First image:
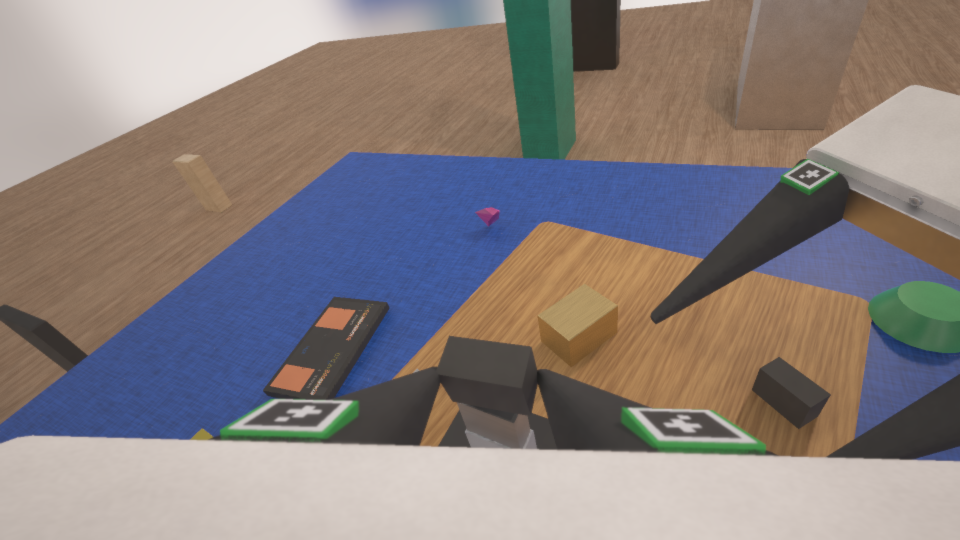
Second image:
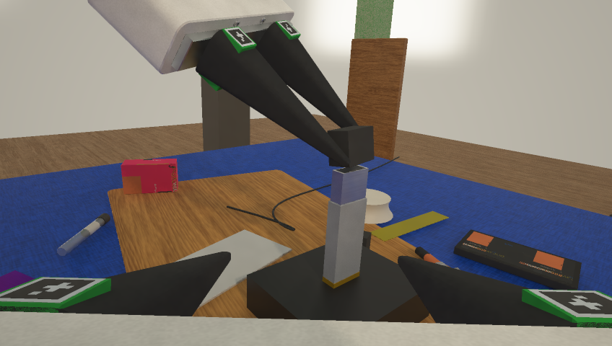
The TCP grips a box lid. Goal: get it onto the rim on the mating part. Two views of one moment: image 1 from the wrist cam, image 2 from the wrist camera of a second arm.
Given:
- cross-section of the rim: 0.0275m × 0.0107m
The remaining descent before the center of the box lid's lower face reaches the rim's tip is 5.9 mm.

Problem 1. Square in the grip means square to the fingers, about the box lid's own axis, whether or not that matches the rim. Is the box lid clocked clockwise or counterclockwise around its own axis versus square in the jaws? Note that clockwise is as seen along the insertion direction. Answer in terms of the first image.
Clockwise

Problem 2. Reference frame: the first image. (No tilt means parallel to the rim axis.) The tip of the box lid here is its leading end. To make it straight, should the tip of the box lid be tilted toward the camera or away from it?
The tip should be tilted 7° toward the camera.

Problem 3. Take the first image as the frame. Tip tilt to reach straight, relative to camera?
7° toward the camera.

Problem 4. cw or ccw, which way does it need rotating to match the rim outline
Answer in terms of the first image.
cw

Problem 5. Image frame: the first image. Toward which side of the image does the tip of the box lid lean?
Right

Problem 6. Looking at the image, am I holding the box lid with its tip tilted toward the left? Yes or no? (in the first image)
No
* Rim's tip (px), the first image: [489, 401]
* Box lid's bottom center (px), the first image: [495, 389]
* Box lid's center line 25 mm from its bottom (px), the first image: [483, 360]
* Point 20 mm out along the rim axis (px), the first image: [481, 373]
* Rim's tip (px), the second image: [350, 169]
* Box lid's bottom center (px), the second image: [352, 162]
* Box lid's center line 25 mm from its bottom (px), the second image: [350, 128]
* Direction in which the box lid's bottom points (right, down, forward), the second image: [0.07, 0.98, 0.20]
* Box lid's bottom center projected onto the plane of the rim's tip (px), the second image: [351, 170]
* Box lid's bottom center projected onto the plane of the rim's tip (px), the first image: [497, 397]
